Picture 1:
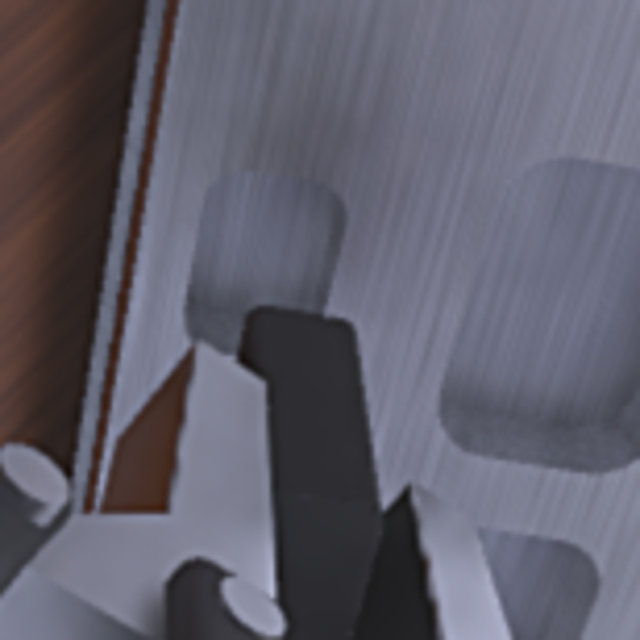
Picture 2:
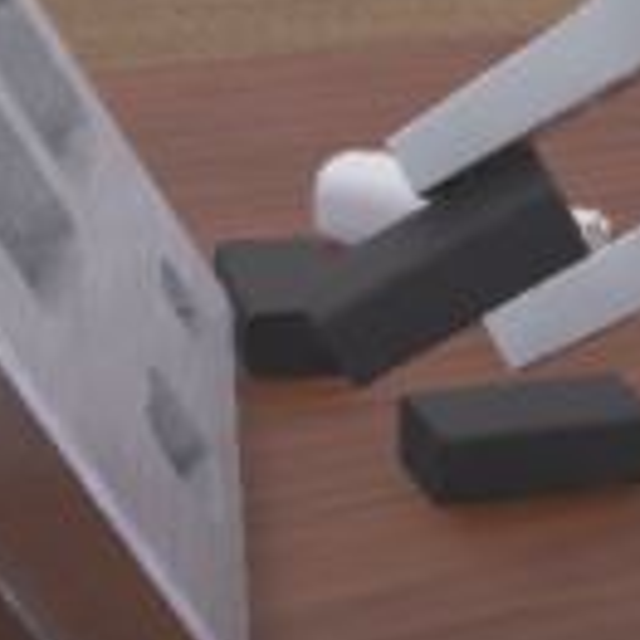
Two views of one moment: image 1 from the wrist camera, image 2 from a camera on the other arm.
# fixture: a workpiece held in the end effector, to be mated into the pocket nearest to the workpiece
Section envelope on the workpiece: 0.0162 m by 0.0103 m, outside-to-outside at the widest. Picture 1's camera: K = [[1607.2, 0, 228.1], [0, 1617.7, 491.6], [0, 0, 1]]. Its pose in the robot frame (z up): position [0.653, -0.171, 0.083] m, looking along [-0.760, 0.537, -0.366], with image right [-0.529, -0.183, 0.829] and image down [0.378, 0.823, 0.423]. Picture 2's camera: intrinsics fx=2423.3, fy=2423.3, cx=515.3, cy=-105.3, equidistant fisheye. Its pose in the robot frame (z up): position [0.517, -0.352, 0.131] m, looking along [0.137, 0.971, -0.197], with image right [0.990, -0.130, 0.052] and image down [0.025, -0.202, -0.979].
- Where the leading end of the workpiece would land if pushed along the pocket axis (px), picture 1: [280, 289]

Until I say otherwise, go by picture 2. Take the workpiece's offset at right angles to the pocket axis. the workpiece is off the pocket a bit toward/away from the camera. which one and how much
away, 1 mm

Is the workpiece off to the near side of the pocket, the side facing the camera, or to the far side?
far
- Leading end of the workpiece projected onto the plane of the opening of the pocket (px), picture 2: [172, 420]

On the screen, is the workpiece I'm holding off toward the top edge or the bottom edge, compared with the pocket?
top

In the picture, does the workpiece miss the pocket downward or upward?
It misses upward in the picture.
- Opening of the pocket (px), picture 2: [182, 441]
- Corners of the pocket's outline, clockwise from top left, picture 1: [210, 163], [355, 189], [311, 369], [176, 347]
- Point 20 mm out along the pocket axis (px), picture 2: [335, 355]
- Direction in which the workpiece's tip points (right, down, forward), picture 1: [0.00, -0.55, 0.84]
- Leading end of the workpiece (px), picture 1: [286, 389]

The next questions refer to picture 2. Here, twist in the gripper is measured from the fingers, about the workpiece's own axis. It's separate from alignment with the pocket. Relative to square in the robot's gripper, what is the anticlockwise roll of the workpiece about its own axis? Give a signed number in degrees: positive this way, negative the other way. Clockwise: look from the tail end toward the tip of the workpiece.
25.9
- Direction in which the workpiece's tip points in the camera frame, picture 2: [-0.86, 0.50, -0.01]
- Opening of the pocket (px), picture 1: [263, 270]
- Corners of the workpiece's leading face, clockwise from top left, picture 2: [303, 269], [349, 340], [358, 396], [310, 322]
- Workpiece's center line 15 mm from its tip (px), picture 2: [446, 265]
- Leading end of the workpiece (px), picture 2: [330, 331]
